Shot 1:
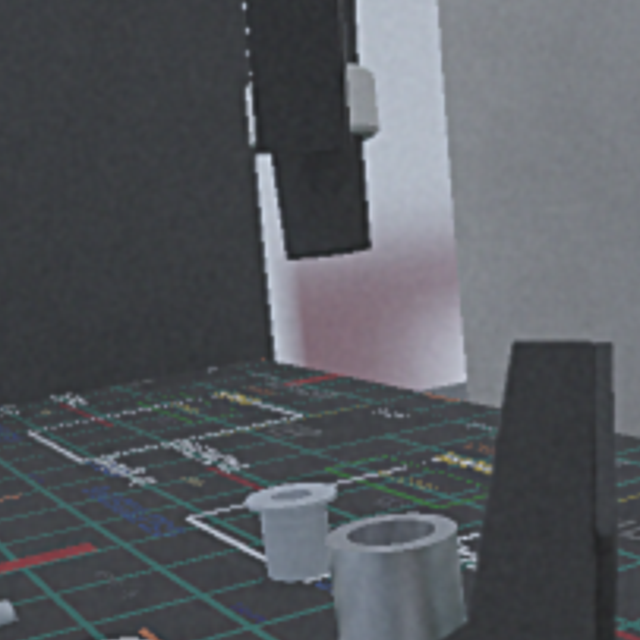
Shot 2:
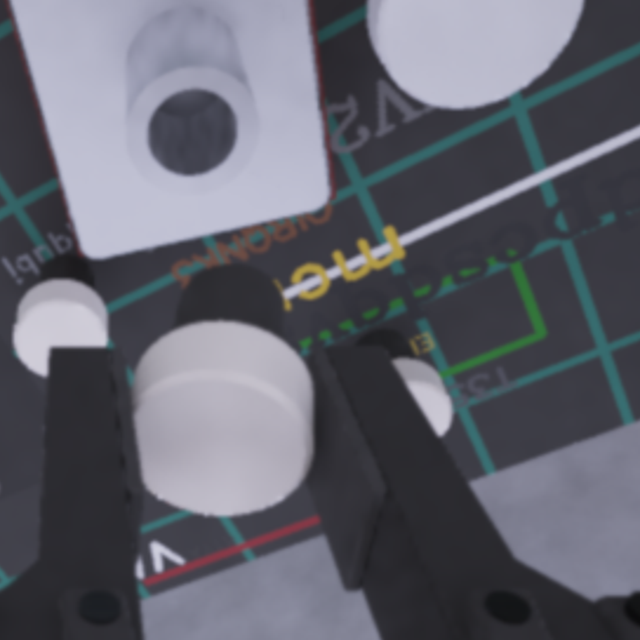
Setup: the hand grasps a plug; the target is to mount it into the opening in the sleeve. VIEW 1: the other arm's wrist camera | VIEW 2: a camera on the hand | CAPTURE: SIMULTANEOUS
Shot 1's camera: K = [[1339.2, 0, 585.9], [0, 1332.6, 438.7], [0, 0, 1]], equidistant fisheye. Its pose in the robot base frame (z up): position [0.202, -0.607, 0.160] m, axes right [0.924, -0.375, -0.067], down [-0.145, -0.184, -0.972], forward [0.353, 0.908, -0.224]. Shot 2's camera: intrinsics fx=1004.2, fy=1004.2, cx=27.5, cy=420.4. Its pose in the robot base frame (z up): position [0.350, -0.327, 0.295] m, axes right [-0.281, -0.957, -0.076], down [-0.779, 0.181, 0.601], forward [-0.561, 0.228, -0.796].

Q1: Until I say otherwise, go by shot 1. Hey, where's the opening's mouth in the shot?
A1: (391, 532)

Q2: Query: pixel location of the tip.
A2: (328, 253)

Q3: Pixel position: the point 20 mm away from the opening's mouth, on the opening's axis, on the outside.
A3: (382, 446)

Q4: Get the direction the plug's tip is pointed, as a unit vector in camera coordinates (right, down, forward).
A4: [0.12, 0.99, 0.08]

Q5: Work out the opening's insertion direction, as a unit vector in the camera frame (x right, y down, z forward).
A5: [0.07, 0.97, 0.22]

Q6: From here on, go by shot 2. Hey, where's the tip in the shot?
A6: (231, 309)

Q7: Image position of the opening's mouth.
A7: (192, 133)

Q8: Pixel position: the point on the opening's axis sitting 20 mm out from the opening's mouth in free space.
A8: (197, 169)

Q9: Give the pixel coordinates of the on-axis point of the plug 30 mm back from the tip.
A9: (218, 414)

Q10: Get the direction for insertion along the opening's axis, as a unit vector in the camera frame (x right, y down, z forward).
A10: [0.08, -0.60, 0.80]

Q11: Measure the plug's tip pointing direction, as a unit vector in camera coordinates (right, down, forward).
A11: [0.22, -0.62, 0.75]

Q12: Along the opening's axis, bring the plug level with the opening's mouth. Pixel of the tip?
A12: (207, 164)

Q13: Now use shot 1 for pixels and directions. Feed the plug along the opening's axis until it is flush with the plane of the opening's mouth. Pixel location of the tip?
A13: (358, 540)

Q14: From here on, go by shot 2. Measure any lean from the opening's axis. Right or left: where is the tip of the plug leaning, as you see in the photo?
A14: right

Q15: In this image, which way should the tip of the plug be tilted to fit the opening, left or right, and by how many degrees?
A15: Left, 9 degrees

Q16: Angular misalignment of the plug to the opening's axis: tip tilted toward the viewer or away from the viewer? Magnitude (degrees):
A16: 0 degrees

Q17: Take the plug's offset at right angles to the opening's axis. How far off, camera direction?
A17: 8 mm too far from the camera.

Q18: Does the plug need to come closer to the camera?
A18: Yes.

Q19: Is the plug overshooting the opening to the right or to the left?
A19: right

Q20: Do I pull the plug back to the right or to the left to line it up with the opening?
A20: left
